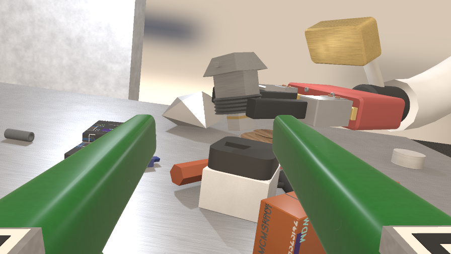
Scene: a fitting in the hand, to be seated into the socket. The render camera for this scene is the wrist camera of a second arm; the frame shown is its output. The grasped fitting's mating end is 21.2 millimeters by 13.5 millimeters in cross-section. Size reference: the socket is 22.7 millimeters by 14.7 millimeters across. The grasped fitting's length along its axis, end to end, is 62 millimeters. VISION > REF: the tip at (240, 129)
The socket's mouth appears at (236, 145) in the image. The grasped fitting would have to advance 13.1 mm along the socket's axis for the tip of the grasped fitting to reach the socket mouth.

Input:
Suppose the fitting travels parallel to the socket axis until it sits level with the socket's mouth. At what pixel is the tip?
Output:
(238, 144)
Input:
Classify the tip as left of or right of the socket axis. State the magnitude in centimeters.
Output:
Right, 0.12 cm
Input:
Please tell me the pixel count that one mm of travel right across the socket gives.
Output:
1.2
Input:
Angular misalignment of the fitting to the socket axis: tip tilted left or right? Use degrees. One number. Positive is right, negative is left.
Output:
14
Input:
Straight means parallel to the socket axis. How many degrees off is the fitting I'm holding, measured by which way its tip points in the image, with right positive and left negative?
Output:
14°
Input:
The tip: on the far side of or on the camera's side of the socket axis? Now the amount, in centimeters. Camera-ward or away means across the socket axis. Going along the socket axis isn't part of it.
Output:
Unclear from this view: somewhere between 0.80 cm to the camera's side and 0.70 cm to the far side. I'd look again from closer, or from another side.
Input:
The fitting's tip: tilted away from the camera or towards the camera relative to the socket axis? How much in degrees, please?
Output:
Towards, 4°
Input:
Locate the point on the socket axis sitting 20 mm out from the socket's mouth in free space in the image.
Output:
(239, 122)
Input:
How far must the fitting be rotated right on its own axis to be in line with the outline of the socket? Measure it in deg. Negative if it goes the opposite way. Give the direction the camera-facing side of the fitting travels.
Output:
35
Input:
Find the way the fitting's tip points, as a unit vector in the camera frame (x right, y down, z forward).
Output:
[0.11, 0.99, 0.11]
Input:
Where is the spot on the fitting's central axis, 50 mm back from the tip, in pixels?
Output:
(233, 69)
